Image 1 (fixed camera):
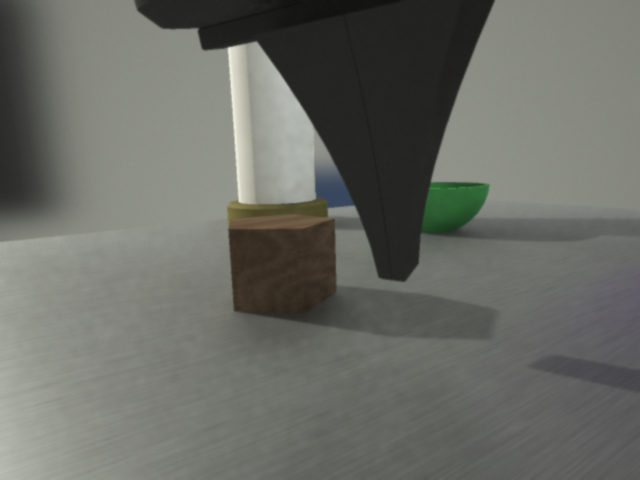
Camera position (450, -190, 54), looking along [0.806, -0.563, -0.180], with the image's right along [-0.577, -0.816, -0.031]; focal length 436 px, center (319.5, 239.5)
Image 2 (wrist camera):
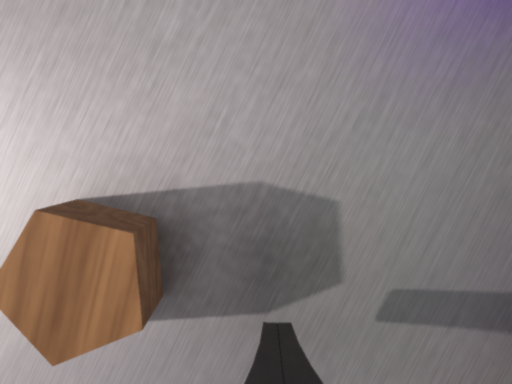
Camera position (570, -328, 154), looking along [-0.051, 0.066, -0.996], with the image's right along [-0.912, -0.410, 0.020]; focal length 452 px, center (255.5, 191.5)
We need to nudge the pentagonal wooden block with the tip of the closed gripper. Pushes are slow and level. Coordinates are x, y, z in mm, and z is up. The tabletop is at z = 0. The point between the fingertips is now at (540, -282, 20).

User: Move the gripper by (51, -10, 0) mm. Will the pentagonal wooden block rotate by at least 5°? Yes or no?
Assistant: Yes
